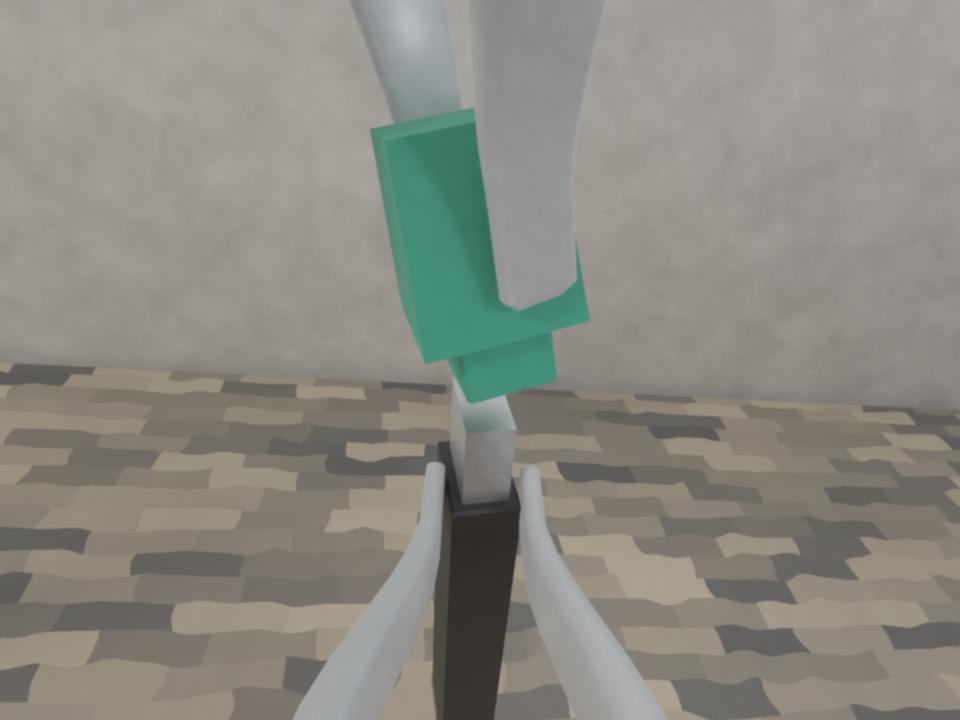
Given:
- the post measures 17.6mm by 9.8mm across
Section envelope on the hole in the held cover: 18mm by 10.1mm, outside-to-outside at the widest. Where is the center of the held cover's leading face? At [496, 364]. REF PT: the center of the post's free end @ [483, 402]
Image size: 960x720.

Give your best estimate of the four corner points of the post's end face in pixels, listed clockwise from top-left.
[452, 378], [498, 375], [516, 429], [466, 433]
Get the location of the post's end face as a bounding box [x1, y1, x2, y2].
[452, 375, 516, 433]
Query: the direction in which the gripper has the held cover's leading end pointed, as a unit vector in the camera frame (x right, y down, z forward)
[0.17, 0.88, 0.44]
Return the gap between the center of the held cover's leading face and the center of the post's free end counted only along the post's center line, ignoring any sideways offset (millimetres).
11.2 mm
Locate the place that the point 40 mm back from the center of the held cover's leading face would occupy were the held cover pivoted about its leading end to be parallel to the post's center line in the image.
[514, 145]
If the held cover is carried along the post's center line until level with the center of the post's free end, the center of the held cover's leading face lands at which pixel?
[492, 411]
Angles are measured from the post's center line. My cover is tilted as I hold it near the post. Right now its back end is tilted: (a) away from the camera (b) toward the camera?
a
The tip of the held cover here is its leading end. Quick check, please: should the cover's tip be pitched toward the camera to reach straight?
No
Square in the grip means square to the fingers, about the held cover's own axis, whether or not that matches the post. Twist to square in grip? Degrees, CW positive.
-11°
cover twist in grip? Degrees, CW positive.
+11°
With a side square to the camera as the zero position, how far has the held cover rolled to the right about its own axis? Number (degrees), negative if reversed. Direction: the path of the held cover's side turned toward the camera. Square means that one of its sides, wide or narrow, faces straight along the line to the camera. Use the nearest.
11
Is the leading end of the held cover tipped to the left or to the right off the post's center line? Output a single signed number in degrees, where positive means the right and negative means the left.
13
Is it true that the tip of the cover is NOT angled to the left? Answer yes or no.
yes
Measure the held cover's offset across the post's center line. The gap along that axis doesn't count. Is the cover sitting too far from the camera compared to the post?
No
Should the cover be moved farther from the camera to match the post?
Yes
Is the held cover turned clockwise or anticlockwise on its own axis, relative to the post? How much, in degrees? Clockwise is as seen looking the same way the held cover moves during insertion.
anticlockwise, 4°
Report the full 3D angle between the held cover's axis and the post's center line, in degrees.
15°
